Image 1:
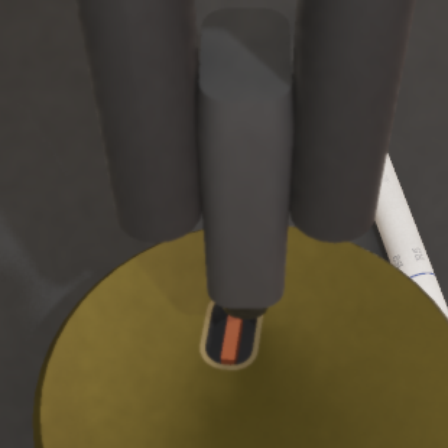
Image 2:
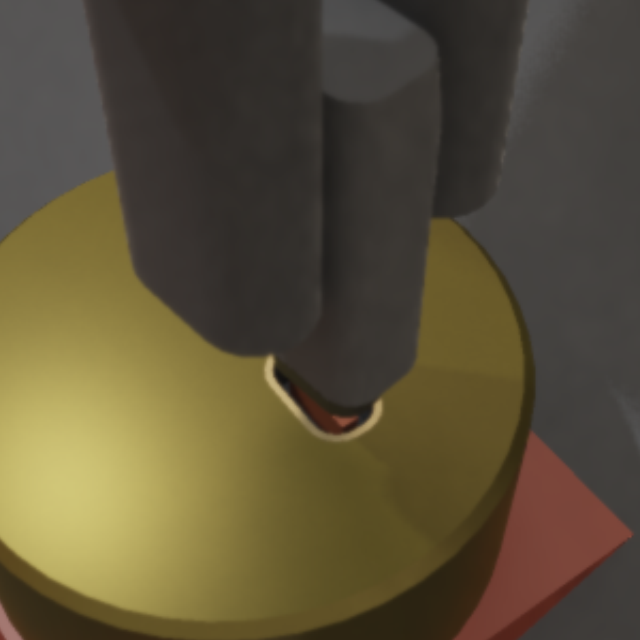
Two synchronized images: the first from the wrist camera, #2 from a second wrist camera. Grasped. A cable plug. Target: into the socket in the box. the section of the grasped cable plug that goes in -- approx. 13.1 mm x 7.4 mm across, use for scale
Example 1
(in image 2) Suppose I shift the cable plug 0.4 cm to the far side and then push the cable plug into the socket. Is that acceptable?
Not yet. Twist the cable plug 7.4 degrees clockwise, as seen from its back end. Then make that move, and slide it straight in.
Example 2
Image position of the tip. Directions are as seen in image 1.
(245, 286)
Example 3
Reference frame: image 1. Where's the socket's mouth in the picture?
(231, 329)
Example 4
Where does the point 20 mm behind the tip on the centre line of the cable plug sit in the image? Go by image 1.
(245, 202)
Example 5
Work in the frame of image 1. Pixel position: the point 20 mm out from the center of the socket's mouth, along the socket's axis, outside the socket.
(230, 254)
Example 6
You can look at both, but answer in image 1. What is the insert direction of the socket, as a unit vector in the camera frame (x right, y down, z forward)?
[0.00, 0.59, 0.81]
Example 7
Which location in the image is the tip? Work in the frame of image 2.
(327, 372)
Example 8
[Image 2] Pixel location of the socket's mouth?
(322, 387)
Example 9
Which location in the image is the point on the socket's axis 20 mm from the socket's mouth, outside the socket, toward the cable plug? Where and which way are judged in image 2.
(323, 274)
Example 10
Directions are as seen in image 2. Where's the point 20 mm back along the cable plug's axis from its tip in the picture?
(328, 249)
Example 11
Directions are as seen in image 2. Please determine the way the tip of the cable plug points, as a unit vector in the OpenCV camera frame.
[0.00, 0.59, 0.81]
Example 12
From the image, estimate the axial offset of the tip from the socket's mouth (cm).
0.8 cm
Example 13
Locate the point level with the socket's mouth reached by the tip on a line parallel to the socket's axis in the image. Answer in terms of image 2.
(326, 414)
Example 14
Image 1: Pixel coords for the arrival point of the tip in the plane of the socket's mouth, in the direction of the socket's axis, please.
(245, 314)
